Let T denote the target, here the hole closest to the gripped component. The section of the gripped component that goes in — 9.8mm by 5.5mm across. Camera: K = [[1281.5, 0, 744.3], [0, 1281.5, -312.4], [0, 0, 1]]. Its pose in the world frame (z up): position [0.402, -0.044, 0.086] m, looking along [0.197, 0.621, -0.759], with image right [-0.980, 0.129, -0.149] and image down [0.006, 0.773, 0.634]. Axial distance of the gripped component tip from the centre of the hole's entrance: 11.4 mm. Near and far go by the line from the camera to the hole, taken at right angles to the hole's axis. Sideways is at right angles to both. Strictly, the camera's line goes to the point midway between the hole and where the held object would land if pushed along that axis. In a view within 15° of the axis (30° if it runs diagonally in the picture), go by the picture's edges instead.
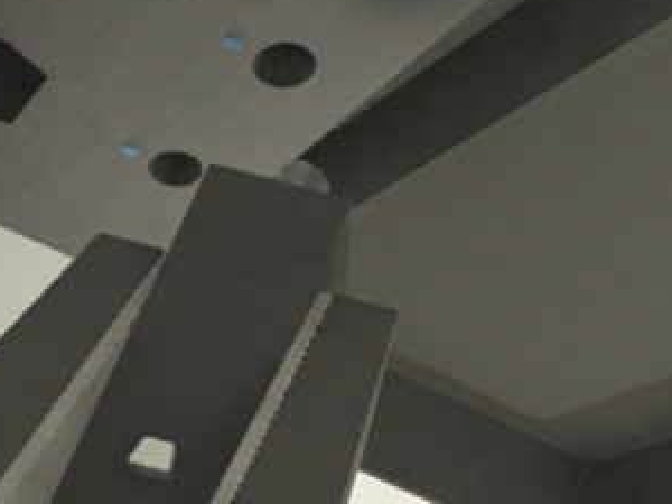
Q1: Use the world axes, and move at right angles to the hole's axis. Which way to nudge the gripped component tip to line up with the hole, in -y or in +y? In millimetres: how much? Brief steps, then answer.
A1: Move right ≈ -6.9 mm, along [-0.84, 0.54, 0.00]
Move away from the camera ≈ 0.9 mm, along [0.54, 0.84, 0.00]
y: -6.9 × 0.54 + 0.9 × 0.84 = -3.0 mm
Answer: -y, 3.0 mm
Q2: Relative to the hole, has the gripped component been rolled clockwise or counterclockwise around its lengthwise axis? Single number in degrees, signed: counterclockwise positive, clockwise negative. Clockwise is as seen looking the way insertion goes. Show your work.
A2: Across its tip, its midline runs from x=278, y=177 to x=328, y=190
Matched to the hole, that would run from x=281, y=172 to x=326, y=194
So it's rolled about 24° counterclockwise
Answer: 24
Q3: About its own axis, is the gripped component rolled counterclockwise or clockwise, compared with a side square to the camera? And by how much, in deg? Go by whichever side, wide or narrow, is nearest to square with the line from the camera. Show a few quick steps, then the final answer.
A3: Across its tip, its midline runs from x=278, y=177 to x=328, y=190
Square to the camera, that would run from x=279, y=175 to x=328, y=192
So it's rolled about 11° counterclockwise
Answer: Counterclockwise, 11°
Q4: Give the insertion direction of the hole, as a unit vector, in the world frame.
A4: [0.00, 0.00, -1.00]
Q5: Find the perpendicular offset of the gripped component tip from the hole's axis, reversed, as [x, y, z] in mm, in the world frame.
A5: [6.3, -3.0, 0.0]
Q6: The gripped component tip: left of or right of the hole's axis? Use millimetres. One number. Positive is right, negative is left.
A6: 6.9
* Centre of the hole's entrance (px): x=284, y=65
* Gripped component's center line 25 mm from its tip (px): x=184, y=452
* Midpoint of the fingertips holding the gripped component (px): x=230, y=357
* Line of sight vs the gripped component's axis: 66°
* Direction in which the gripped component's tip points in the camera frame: [0.15, -0.63, 0.76]
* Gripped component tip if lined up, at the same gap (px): x=236, y=163
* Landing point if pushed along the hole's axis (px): x=347, y=85
